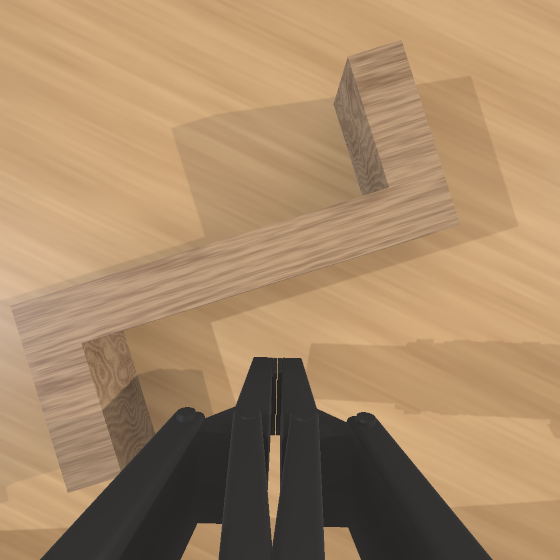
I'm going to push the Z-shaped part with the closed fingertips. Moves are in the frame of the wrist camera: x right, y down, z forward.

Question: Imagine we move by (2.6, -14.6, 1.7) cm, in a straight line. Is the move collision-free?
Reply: No.

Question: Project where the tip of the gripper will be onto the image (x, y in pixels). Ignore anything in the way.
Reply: (337, 34)

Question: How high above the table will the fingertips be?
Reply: 0.3 cm
